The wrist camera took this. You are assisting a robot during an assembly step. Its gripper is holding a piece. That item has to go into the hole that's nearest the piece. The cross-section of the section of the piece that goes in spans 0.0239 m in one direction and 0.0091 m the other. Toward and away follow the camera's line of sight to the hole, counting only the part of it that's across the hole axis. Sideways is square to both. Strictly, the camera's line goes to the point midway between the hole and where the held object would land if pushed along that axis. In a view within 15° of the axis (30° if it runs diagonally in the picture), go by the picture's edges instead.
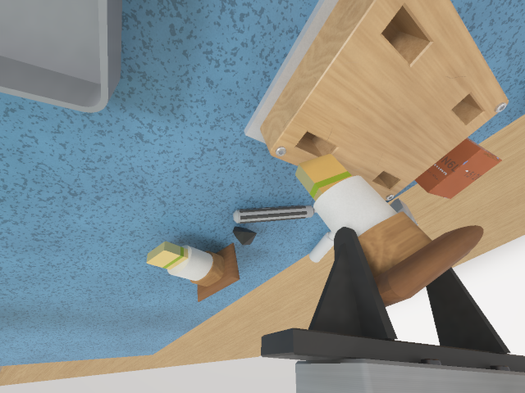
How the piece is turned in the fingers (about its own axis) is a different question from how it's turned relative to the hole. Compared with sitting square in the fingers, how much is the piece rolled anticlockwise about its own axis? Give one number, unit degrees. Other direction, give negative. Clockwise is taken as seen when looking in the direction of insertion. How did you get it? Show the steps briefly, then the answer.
Across its tip, its midline runs from (297, 168) to (327, 158)
Square in the fingers, that would run from (299, 164) to (324, 163)
So it's rolled about 18° anticlockwise
Final answer: 18
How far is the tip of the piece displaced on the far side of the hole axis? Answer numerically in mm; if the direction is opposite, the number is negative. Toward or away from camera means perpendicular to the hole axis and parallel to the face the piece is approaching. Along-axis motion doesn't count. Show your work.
Tip at (312, 163), hole at (317, 147)
Gap along the axis ≈ 5.7 mm
Pushed straight in, it lands at (309, 157)
Its miss has a component of 4.2 px further from the camera
Scale that way ≈ 1.19 px/mm
Offset = 4.2 / 1.19 = 3.5 mm
Final answer: 3.5
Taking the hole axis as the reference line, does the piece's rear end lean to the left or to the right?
Right
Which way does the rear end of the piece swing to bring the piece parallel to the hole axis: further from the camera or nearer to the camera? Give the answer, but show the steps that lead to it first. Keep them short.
If it were straight, the piece would be seen about 46° from end-on
It's seen about 62° from end-on
Its rear end leans 62 - 46 = 16° further from the camera, so its tip points nearer to the camera
Final answer: Nearer
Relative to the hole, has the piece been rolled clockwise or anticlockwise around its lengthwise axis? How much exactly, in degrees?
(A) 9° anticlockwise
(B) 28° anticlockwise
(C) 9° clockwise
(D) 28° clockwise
B
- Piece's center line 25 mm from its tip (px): (338, 194)
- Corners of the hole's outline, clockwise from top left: (307, 132), (337, 147), (325, 160), (295, 147)
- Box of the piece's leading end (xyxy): [295, 153, 329, 173]
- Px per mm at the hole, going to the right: 1.8
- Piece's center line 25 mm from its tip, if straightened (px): (330, 192)
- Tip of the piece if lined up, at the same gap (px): (321, 153)
